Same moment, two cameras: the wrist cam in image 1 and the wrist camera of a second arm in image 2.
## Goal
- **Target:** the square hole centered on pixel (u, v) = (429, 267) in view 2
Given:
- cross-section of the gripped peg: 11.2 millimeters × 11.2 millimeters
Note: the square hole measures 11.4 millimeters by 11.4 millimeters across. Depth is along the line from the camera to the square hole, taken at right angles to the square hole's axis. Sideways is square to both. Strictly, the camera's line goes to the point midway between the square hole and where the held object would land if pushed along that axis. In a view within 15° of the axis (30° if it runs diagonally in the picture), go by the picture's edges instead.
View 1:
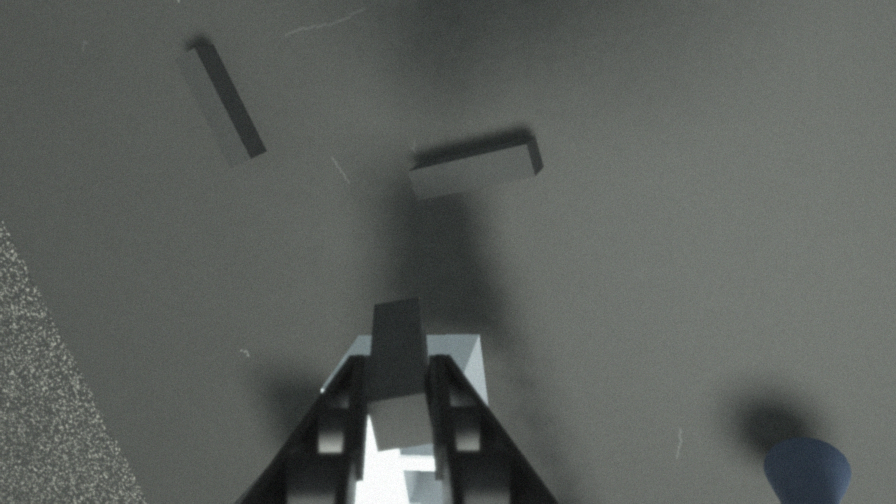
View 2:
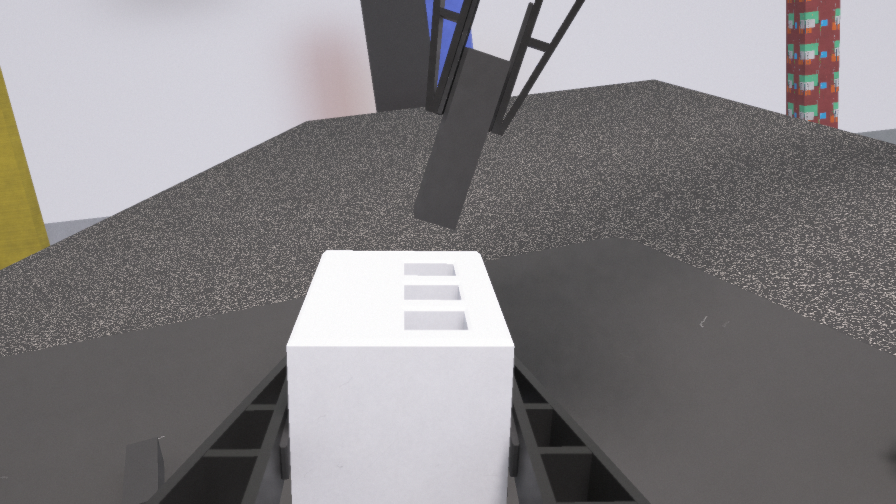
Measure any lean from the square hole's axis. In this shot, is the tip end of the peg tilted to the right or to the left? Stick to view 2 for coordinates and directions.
It's tilted to the left.
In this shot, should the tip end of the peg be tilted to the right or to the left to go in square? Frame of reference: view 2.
It should be tilted to the right.
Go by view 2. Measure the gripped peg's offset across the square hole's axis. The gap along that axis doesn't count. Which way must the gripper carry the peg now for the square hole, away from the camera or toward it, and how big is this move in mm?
Toward the camera, 36.9 mm.
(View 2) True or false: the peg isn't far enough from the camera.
False
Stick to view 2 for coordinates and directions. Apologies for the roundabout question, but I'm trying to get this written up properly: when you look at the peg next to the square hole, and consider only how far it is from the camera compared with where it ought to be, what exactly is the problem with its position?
It's too far from the camera
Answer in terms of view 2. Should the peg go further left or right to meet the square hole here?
left
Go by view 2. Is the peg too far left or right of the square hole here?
right
